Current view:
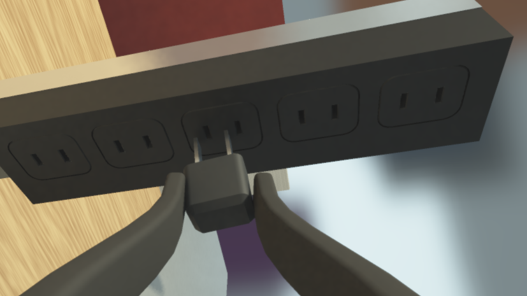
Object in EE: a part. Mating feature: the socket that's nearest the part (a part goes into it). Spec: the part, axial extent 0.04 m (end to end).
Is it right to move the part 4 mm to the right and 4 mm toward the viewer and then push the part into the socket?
Not yet. Tilt the part's back end 6.0 degrees to the left, pivoting on its leading end. Then make that move, and push it straight in.
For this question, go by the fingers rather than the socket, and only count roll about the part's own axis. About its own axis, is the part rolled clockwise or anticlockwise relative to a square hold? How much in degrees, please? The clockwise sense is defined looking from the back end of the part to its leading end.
13.7 degrees anticlockwise
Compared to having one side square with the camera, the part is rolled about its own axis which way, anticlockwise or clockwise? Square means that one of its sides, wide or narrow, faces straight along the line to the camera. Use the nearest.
Anticlockwise
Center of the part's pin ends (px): x=212, y=138
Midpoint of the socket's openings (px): x=222, y=130
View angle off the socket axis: 40.1 degrees
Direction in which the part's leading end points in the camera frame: [-0.10, -0.72, 0.69]
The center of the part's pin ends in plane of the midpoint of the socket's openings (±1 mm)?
Yes
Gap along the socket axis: 1 mm
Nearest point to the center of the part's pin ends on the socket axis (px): x=222, y=131
